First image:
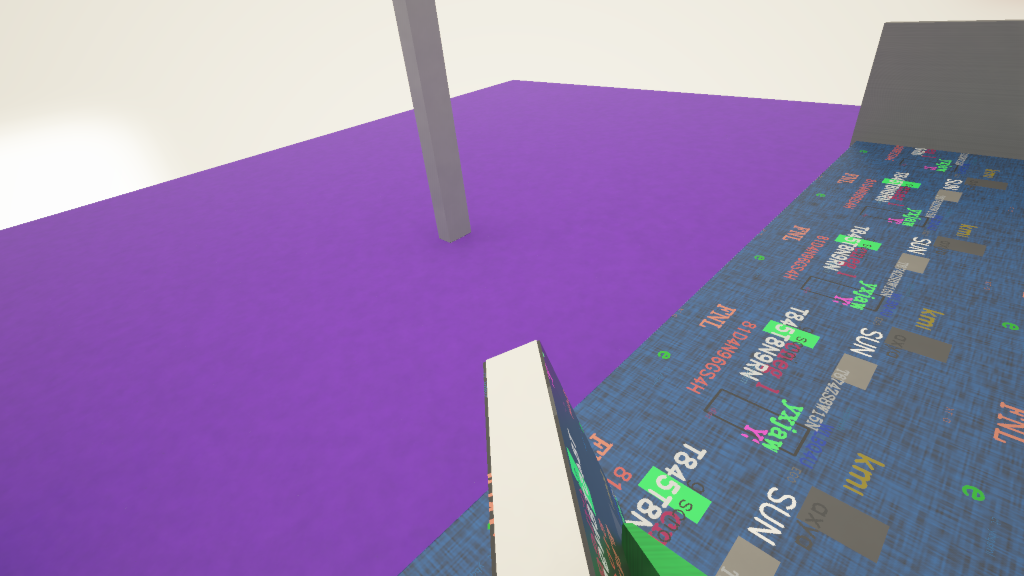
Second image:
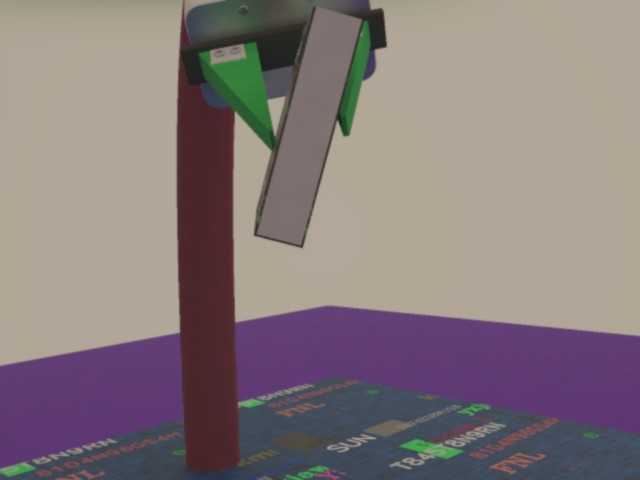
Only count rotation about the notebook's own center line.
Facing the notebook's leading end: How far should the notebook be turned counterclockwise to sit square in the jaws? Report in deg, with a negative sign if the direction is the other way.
26
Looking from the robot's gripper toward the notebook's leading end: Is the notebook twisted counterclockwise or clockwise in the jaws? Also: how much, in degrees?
26° counterclockwise
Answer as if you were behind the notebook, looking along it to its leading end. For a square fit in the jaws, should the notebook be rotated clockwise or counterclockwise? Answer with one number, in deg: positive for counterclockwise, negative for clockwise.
-26
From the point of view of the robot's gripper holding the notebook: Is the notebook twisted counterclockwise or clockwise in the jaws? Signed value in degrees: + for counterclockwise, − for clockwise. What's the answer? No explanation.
26
